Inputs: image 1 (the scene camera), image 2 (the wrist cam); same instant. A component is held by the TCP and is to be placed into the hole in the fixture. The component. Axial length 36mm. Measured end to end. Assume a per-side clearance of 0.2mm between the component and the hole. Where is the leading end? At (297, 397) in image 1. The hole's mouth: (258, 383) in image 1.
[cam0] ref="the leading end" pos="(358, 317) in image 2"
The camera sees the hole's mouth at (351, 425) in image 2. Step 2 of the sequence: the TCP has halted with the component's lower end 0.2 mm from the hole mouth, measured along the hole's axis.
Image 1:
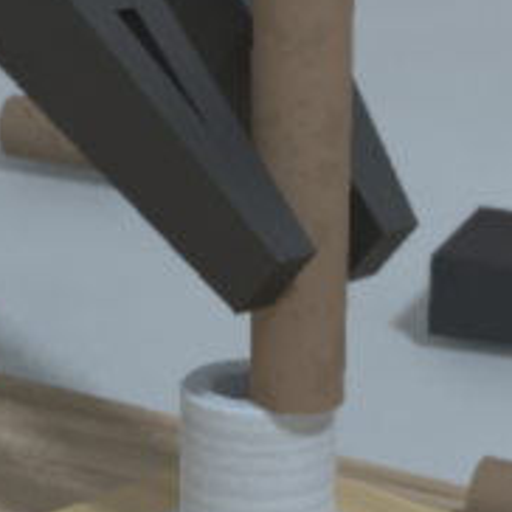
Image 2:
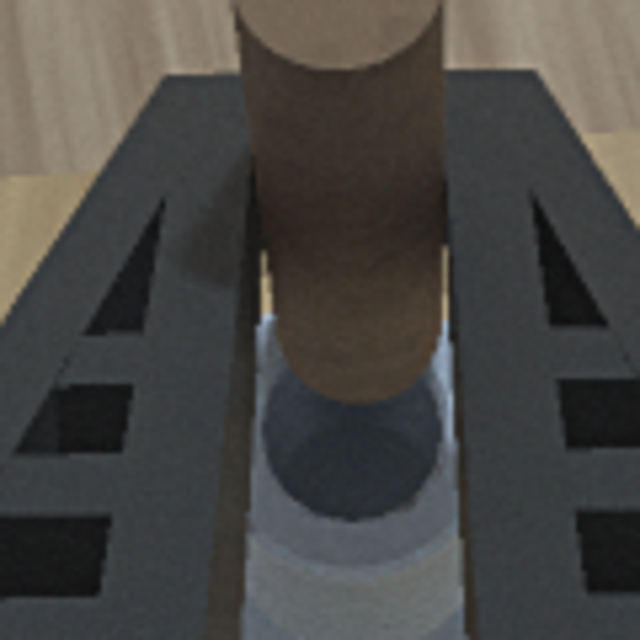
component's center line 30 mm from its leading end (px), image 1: (303, 34)
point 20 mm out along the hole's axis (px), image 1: (261, 148)
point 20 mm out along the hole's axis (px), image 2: (339, 264)
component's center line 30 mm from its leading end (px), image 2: (341, 39)
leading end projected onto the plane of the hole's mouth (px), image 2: (358, 318)
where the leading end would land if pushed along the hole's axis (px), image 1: (297, 399)
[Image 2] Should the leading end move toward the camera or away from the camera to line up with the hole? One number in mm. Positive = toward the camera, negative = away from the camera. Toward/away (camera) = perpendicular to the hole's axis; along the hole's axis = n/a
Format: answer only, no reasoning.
4.8
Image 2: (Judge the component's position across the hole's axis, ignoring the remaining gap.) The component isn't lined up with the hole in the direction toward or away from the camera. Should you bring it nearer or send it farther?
Nearer
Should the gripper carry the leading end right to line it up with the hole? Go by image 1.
no
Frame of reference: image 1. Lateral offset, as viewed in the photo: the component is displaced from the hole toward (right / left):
Right
